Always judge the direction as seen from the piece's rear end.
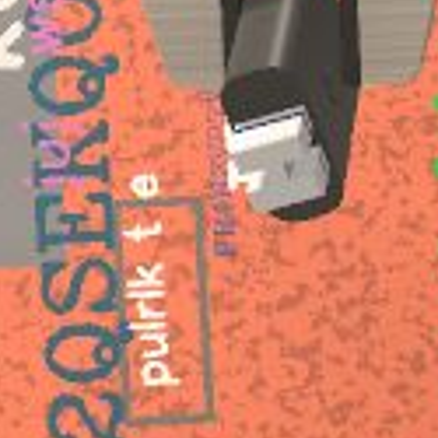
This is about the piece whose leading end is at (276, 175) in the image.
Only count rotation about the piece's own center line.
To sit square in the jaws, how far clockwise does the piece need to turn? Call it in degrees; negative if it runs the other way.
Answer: -15.5
